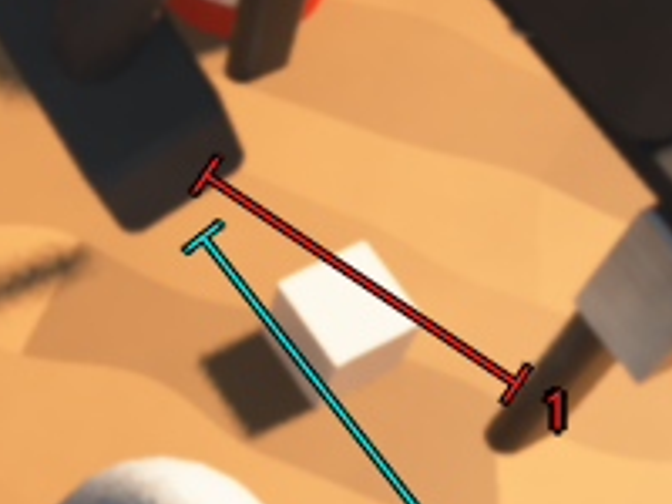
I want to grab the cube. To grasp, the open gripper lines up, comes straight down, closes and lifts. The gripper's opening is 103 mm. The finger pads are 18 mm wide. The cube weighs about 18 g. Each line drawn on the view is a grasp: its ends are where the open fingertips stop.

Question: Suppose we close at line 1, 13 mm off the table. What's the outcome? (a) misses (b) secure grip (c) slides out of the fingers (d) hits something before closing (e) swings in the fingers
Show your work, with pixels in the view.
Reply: Open fingertips: [205, 175] and [516, 384]
Way in: clear.
The fingers overlap it by 14 mm from their tips.
They meet a corner or a slope.
That's too steep for friction to hold.
Answer: c
